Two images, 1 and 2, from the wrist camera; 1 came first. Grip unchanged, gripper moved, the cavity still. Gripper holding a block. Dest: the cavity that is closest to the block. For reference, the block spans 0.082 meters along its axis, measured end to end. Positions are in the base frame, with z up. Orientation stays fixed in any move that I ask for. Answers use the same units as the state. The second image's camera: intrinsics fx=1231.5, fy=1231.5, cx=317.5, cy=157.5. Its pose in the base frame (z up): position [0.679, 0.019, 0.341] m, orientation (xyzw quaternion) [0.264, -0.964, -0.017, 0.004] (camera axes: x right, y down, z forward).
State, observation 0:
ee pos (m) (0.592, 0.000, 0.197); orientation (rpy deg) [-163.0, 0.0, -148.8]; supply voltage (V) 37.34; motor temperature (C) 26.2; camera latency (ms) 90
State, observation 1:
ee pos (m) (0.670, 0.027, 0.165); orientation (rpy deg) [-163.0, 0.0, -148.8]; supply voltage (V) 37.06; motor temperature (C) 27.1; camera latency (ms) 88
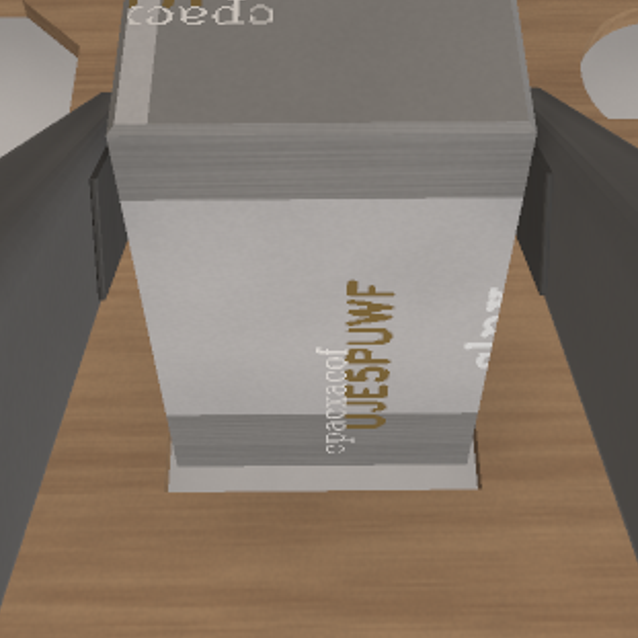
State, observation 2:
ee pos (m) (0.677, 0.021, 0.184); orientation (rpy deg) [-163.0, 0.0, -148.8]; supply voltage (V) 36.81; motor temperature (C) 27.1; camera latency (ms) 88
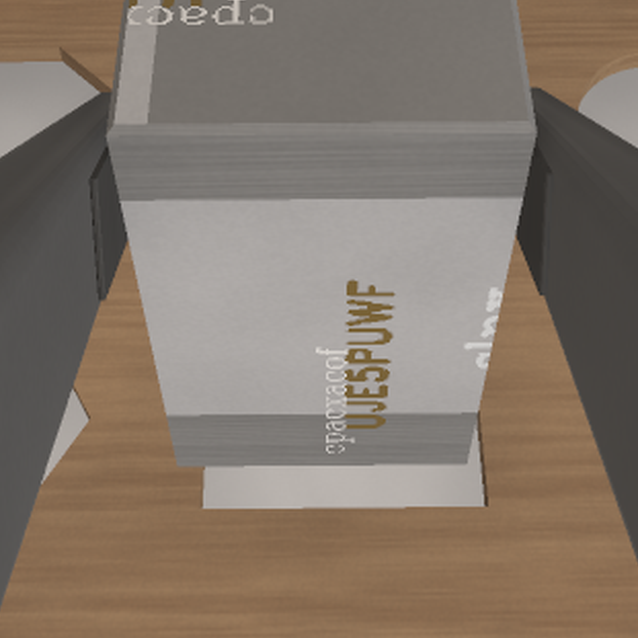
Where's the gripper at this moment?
(0.677, 0.021, 0.184)
